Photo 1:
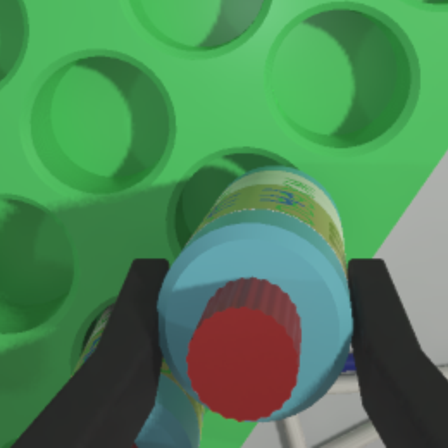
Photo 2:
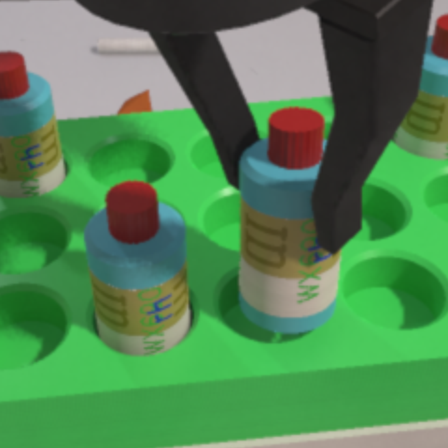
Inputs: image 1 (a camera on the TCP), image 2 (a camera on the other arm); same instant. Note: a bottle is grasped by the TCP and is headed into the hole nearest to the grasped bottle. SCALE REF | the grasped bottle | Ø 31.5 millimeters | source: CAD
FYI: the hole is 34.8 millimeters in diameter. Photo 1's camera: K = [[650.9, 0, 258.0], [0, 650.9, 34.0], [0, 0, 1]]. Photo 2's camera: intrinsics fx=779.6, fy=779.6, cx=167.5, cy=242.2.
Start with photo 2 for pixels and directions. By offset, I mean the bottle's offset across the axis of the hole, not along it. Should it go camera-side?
No.
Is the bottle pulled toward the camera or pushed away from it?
pulled
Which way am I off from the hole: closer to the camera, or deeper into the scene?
Closer to the camera.
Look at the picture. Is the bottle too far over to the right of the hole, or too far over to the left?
right
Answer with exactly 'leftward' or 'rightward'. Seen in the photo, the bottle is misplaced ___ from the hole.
rightward
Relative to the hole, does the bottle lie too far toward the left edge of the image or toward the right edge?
It lies too far toward the right edge.
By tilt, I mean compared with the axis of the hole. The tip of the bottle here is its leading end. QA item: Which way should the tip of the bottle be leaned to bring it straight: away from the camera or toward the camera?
The tip should be leaned 6.8° away from the camera.
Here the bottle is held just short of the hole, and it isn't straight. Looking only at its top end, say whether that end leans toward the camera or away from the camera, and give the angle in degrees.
Away from the camera, 6.8°
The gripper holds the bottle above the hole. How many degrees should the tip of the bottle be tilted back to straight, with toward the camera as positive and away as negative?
-6.8°
